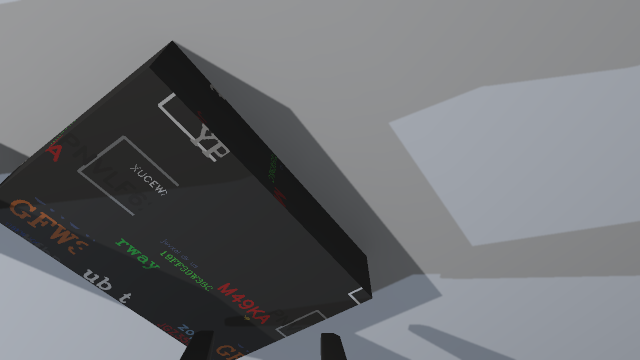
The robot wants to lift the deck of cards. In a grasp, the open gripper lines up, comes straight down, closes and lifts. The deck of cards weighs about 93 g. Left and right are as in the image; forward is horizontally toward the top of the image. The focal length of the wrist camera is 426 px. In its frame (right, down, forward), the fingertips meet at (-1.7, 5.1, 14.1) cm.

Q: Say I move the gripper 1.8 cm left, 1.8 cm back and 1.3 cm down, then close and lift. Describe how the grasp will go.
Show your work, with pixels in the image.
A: Open fingertips: (179, 332) and (272, 334)
Their height above the table: 0.9 cm
Way in: clear.
The fingers overlap it by 0.9 cm from their tips.
They meet a corner or a slope.
That's too steep for friction to hold.
Answer: It slips out as the fingers close.
